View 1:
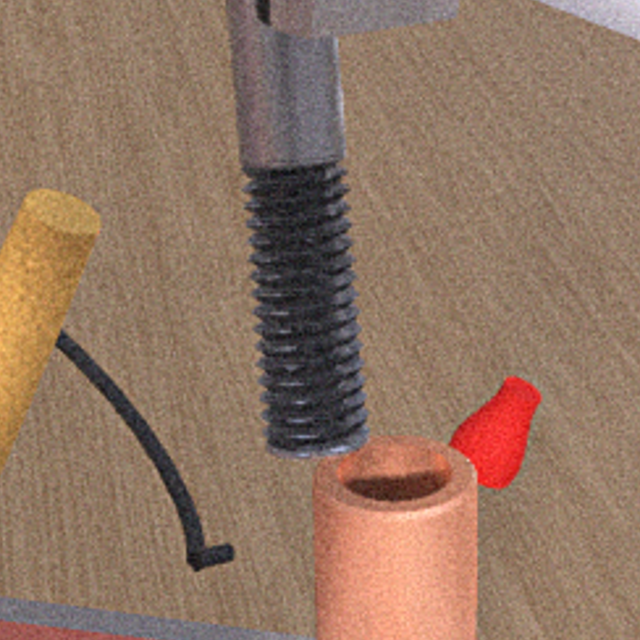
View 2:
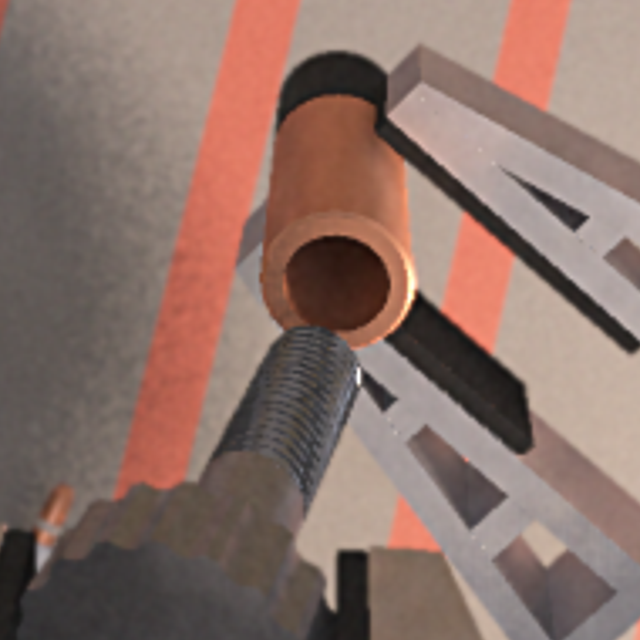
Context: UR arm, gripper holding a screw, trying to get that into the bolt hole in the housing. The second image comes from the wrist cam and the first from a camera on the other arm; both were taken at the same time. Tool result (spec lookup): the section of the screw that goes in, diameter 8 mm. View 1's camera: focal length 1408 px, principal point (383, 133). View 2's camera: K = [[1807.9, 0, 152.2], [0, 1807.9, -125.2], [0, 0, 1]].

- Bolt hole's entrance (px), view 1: (394, 471)
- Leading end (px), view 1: (317, 444)
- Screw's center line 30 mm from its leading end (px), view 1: (282, 35)
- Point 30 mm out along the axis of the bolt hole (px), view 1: (391, 83)
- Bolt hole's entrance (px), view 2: (336, 284)
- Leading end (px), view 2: (314, 368)
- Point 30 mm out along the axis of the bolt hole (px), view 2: (333, 498)
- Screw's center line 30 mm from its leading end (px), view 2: (216, 573)
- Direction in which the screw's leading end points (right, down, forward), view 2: [0.29, -0.19, 0.94]
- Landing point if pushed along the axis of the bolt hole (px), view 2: (315, 347)
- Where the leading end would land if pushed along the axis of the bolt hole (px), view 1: (318, 486)
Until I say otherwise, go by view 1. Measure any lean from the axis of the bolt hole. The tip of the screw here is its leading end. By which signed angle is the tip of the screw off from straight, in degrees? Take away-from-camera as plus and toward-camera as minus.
-11°
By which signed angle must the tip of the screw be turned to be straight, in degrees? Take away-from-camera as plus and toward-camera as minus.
+11°
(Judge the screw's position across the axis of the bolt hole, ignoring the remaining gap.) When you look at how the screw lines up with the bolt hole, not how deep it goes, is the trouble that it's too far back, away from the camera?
No
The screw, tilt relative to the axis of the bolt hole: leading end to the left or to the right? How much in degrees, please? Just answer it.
Right, 4°
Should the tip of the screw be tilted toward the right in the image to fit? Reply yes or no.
no
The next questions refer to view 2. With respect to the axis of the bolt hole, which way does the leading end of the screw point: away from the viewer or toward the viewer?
Away
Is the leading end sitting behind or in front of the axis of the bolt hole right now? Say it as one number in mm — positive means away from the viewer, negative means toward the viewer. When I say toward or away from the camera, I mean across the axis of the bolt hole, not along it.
5.8
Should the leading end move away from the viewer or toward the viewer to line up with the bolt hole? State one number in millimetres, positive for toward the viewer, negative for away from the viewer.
5.8
